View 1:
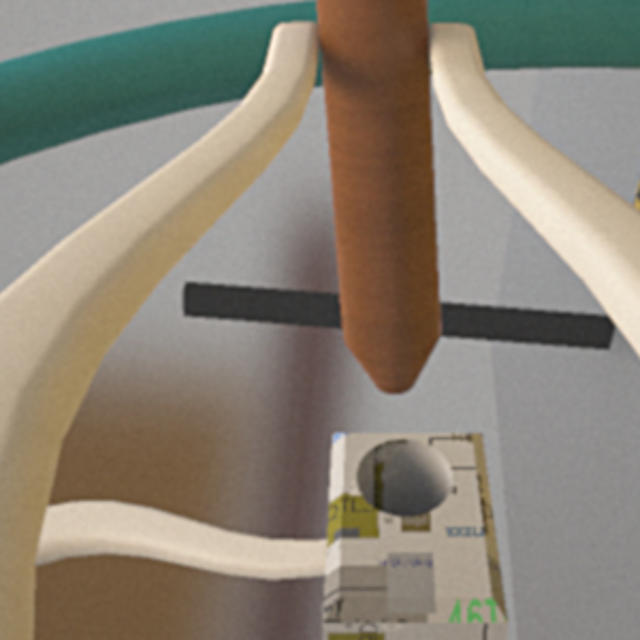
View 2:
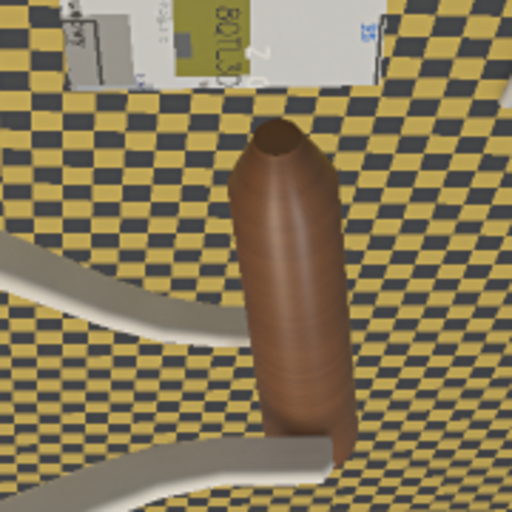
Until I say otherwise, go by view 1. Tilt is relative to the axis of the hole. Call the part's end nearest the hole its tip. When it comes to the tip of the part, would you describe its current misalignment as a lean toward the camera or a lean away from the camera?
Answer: Toward
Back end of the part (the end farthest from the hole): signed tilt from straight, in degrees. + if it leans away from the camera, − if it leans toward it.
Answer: 5°
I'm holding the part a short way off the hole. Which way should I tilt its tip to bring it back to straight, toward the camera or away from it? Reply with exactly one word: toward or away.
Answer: away
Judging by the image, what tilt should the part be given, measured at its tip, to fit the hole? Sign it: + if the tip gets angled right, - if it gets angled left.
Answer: -4°
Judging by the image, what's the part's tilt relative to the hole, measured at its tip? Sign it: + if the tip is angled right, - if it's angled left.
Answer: 4°
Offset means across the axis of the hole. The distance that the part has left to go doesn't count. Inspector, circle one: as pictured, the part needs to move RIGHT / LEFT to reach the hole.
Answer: Right
